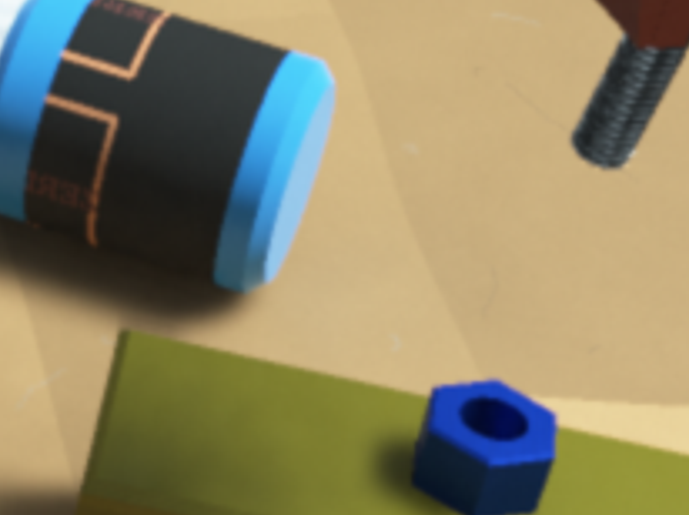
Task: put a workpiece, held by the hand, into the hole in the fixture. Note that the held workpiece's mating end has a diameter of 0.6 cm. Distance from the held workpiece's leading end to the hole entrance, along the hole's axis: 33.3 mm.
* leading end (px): (598, 150)
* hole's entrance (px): (494, 418)
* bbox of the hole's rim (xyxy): [458, 396, 528, 441]
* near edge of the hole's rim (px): (487, 438)
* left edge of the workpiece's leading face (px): (569, 138)
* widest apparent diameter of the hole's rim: 72 px
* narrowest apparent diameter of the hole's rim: 41 px
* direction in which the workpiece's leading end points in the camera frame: [-0.26, 0.68, 0.69]
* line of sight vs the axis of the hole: 54.9 deg
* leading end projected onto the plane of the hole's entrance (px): (507, 433)
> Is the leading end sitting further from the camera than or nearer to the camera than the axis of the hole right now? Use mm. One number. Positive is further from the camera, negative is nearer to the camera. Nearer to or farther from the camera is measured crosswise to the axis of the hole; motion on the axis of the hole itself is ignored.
-1.7
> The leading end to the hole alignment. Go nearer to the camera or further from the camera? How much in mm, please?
1.7 mm further
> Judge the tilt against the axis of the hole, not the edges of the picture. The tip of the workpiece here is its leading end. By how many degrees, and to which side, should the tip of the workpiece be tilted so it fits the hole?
8.5° to the right
